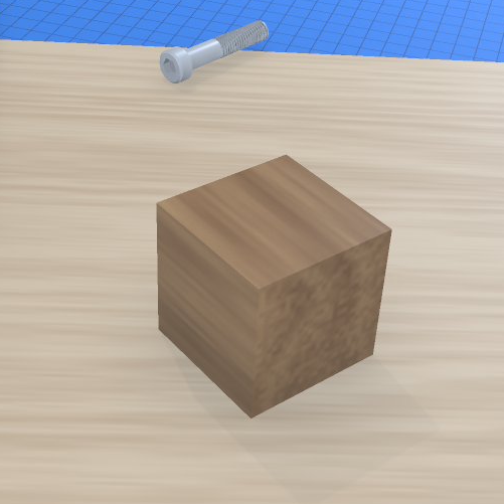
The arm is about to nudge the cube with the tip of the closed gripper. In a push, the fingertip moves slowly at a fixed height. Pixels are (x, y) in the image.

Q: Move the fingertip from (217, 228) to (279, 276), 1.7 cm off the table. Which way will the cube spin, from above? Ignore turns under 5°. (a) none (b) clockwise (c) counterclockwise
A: b
